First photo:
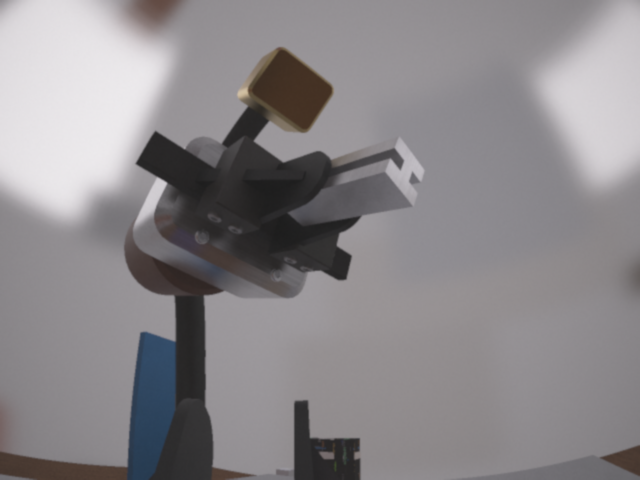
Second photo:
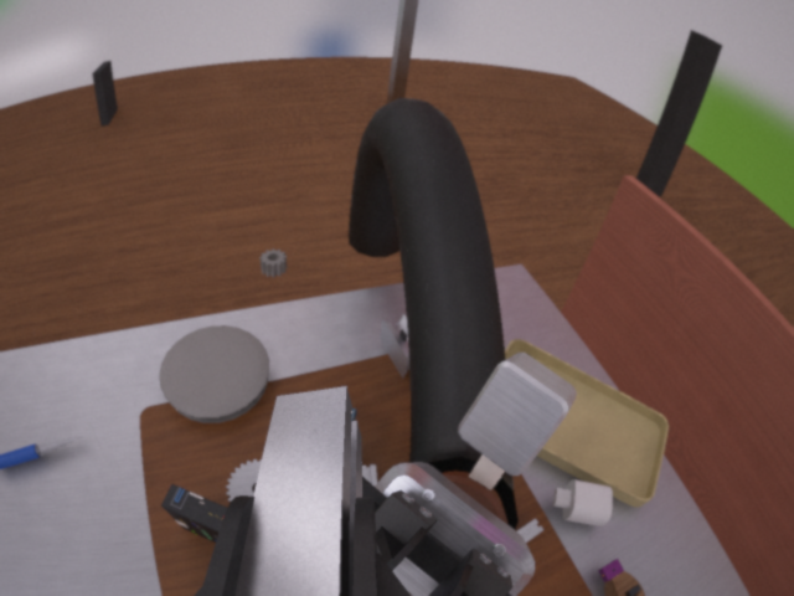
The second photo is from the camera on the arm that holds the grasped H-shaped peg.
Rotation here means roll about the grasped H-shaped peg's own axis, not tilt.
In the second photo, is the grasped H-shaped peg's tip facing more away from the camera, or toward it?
Away

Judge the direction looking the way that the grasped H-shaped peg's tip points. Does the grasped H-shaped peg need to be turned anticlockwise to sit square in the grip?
No

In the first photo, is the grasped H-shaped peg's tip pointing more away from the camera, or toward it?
Toward
